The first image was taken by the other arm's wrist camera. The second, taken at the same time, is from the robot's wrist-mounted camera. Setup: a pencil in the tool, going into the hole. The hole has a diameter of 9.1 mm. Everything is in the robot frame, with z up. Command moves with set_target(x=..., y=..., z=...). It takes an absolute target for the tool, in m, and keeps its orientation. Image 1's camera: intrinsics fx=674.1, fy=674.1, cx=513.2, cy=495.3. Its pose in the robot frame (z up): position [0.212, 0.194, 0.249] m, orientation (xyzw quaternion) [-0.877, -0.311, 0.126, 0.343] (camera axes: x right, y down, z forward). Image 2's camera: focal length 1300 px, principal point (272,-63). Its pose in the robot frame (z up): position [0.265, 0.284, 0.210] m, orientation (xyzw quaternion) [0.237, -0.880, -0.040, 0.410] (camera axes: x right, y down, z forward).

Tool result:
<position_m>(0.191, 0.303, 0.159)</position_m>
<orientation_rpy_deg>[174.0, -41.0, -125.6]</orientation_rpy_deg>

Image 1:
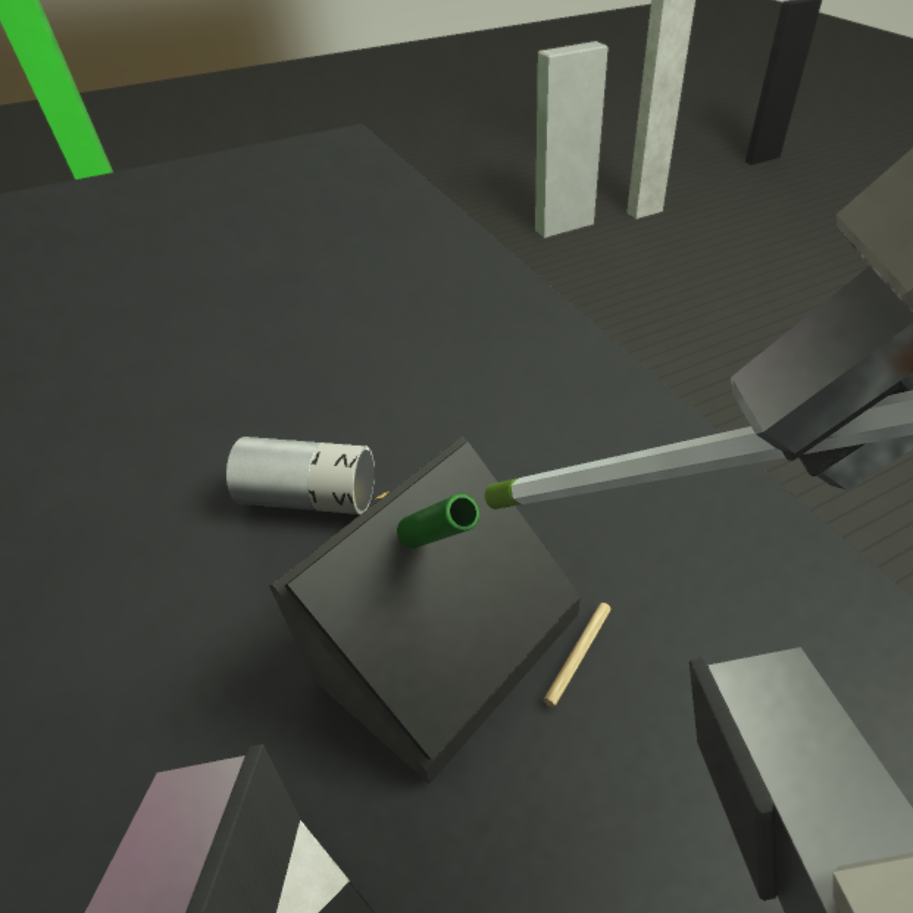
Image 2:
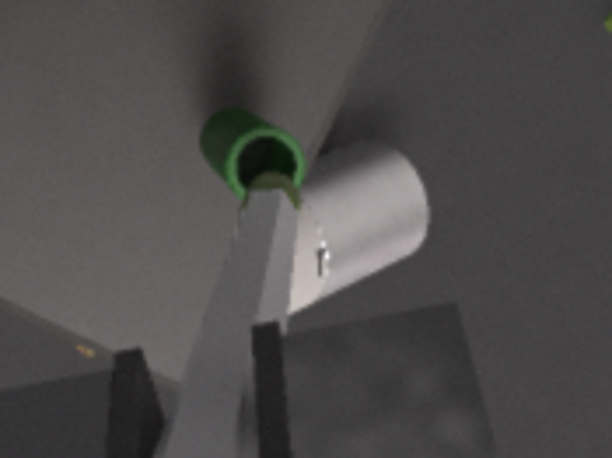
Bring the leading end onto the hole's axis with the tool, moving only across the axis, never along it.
set_target(x=0.191, y=0.300, z=0.159)
